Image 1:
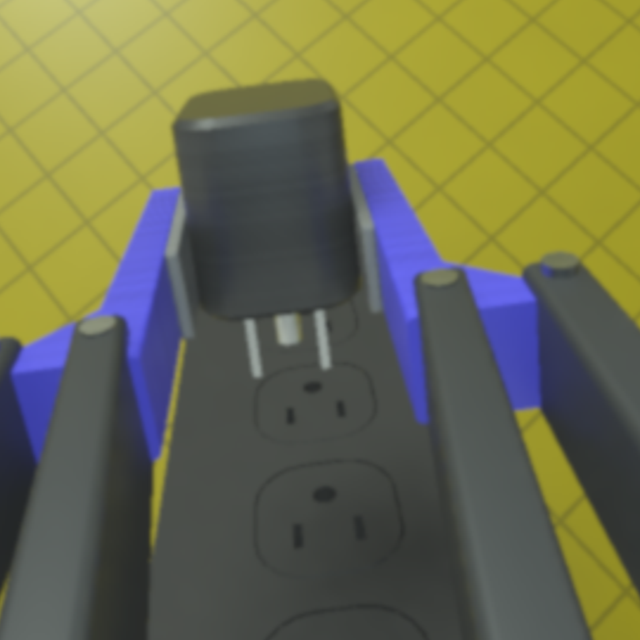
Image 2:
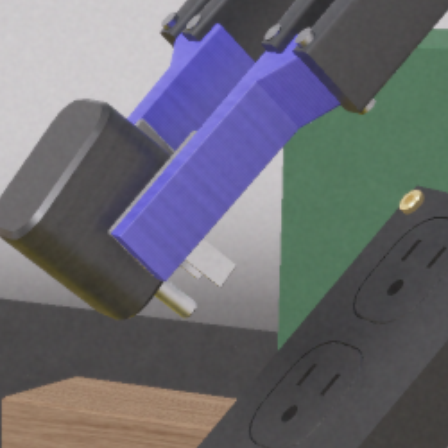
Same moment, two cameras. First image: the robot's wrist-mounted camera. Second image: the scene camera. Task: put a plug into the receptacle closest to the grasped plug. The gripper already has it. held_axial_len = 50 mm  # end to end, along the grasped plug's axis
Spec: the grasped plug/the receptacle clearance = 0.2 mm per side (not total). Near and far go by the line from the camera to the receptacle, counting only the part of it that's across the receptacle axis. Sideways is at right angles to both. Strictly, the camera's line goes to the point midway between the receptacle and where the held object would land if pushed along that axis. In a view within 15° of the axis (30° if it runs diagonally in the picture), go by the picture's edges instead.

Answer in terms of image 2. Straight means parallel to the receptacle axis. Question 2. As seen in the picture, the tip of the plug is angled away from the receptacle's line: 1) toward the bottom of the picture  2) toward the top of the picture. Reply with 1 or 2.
2
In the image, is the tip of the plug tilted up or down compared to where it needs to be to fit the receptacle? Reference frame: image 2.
up
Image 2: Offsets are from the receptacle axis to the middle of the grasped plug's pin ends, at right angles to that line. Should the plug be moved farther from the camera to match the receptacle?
Yes
